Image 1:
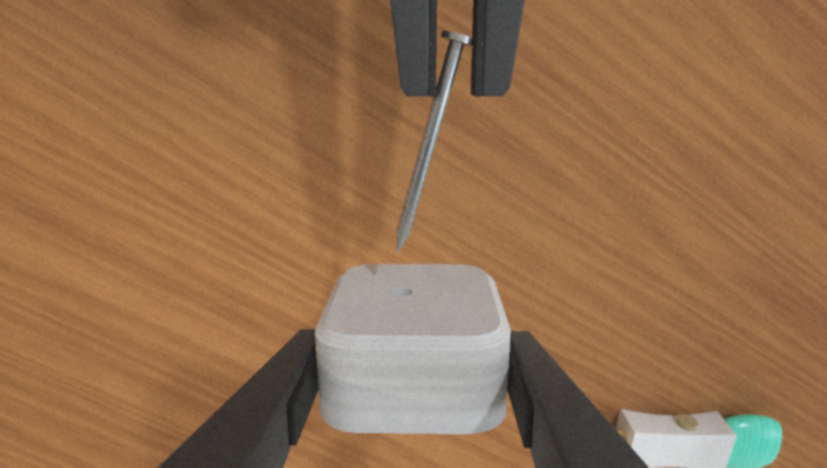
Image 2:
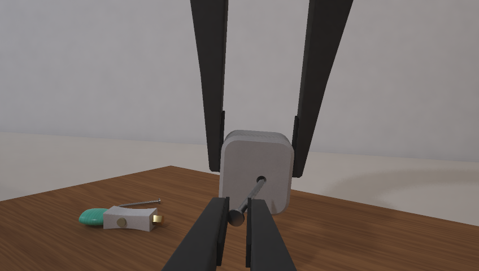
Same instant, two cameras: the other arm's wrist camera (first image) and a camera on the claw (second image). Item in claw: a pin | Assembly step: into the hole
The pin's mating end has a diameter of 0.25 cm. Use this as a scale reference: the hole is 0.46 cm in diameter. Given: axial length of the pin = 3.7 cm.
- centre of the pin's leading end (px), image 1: (397, 251)
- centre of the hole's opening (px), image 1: (400, 291)
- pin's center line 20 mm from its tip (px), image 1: (428, 142)
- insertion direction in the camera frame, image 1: [0.00, 0.96, 0.30]
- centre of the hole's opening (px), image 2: (261, 180)
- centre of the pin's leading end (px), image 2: (263, 179)
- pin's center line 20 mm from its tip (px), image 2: (250, 197)
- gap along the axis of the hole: 9 mm
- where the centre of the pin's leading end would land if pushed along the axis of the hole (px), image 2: (262, 172)
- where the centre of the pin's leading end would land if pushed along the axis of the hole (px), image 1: (398, 299)

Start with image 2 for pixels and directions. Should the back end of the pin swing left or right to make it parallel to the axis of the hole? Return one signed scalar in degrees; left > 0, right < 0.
-15.6

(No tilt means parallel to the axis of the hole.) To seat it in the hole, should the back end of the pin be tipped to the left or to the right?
right

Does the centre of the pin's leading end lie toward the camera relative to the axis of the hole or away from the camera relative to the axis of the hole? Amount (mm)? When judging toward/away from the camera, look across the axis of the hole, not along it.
4 mm toward

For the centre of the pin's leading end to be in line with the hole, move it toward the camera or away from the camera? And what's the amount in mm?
4 mm away
